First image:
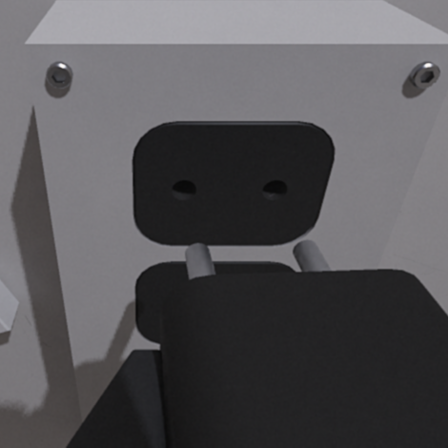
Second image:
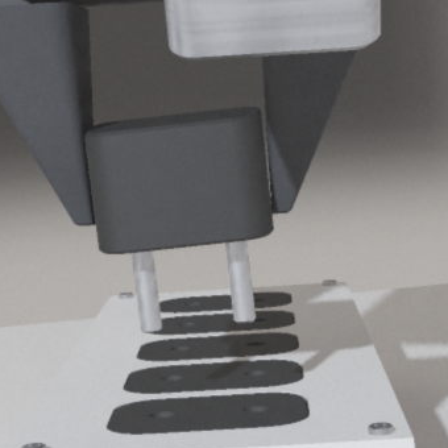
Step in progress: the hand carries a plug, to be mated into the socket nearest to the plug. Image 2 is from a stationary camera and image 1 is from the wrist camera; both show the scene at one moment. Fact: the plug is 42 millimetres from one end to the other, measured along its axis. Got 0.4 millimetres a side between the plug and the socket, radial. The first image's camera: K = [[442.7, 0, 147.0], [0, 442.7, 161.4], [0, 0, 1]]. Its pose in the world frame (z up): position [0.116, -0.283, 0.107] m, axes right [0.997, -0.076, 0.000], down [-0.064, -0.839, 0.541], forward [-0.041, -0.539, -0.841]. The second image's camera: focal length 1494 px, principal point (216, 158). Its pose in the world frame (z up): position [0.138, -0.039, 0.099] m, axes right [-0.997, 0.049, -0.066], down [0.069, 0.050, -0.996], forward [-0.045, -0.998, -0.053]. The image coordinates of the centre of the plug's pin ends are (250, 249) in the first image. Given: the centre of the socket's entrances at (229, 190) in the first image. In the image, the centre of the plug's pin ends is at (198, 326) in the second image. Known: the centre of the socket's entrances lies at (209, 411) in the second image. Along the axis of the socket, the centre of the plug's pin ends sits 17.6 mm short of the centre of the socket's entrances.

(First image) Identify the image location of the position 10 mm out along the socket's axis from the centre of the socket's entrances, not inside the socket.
(237, 221)

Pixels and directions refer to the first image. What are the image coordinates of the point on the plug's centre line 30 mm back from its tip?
(314, 419)

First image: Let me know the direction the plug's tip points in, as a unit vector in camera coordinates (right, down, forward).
[-0.05, -0.49, 0.87]

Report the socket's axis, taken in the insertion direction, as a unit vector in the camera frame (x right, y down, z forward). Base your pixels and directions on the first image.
[0.00, -0.54, 0.84]

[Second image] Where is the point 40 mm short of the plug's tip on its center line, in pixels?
(175, 130)

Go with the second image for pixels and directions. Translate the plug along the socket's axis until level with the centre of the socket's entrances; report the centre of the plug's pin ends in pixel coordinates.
(204, 412)

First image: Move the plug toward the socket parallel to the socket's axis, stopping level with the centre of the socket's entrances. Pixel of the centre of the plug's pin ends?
(234, 190)

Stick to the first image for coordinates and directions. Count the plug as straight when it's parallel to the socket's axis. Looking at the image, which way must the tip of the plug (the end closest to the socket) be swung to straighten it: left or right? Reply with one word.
right

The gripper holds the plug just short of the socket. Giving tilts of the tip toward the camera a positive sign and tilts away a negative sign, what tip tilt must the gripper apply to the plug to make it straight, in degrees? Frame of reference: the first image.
+2.5°

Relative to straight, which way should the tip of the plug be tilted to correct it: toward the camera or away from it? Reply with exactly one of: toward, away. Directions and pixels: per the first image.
toward

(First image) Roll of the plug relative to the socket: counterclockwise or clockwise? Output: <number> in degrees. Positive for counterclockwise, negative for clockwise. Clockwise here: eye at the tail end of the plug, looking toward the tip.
0.0

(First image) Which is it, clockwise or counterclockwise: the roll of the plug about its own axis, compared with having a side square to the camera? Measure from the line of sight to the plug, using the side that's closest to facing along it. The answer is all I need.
clockwise
